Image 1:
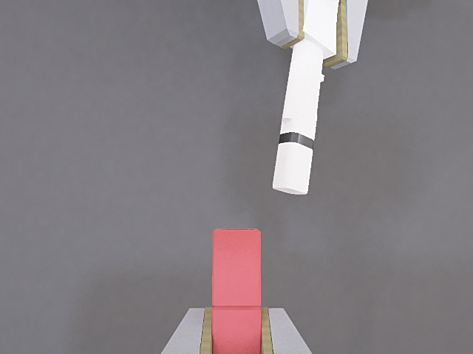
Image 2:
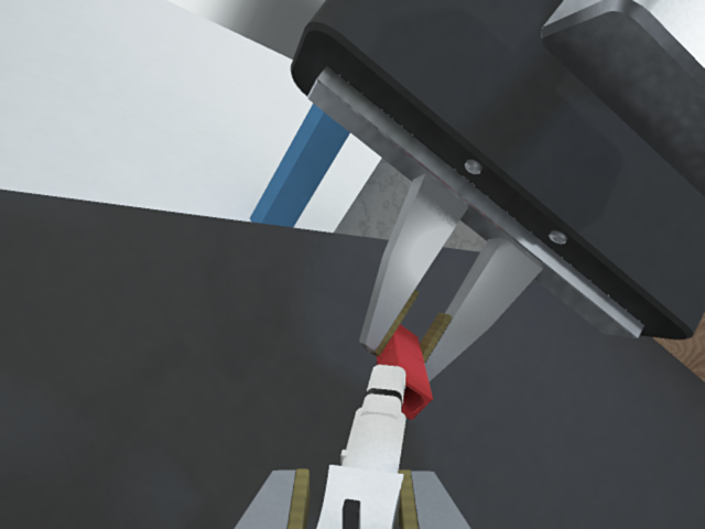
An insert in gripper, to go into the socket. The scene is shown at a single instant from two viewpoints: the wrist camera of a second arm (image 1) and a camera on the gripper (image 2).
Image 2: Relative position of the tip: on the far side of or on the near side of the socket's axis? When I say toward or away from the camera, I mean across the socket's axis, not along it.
Near side
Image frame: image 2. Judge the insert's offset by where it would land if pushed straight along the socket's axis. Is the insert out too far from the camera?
No
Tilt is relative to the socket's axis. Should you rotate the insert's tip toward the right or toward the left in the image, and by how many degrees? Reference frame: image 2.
Toward the left, 9°
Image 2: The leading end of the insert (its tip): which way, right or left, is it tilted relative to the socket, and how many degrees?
Right, 9°
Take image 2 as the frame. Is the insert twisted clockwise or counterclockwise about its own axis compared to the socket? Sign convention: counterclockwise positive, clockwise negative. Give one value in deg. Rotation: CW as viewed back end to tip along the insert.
37
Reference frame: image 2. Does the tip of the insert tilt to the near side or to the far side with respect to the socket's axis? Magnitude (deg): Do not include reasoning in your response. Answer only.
Far side, 4°
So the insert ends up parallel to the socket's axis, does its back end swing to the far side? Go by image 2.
Yes
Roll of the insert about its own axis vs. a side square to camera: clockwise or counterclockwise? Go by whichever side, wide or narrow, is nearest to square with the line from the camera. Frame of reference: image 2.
Counterclockwise
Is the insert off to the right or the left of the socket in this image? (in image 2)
The left
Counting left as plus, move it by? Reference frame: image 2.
-3.4 mm
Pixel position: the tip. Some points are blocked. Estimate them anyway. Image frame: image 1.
(289, 191)
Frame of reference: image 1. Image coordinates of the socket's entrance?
(236, 229)
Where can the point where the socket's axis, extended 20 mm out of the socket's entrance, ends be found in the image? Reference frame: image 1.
(236, 148)
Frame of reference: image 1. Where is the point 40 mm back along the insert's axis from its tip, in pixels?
(311, 32)
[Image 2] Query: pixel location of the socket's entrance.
(406, 399)
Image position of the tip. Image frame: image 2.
(389, 376)
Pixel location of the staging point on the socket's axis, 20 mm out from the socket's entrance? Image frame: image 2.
(415, 454)
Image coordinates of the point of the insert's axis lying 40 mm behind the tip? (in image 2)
(361, 505)
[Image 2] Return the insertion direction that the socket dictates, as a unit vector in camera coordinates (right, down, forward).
[0.01, -0.35, 0.94]
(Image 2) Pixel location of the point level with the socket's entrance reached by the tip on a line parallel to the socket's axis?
(386, 355)
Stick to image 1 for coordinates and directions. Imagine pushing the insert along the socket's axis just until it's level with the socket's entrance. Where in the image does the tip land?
(290, 231)
